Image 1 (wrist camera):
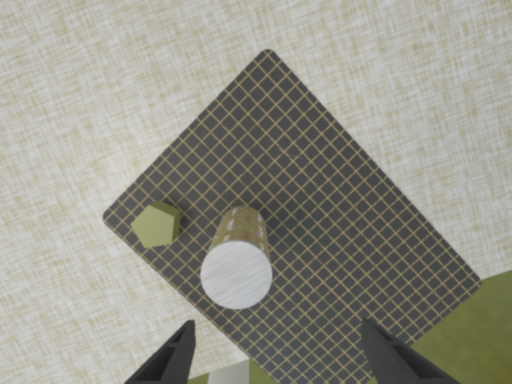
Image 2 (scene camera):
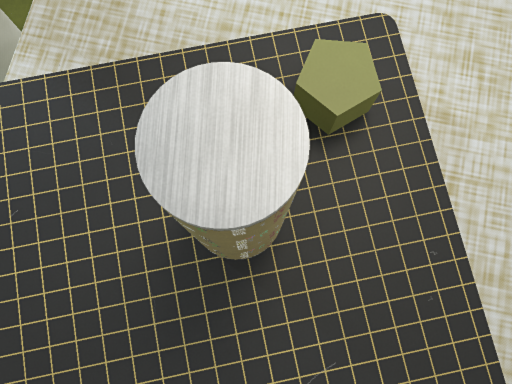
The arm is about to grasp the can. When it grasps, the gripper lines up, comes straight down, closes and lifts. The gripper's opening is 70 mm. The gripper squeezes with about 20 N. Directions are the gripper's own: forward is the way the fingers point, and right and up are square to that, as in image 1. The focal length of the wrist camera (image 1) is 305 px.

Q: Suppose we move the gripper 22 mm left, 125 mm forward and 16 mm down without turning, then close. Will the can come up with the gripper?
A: Yes
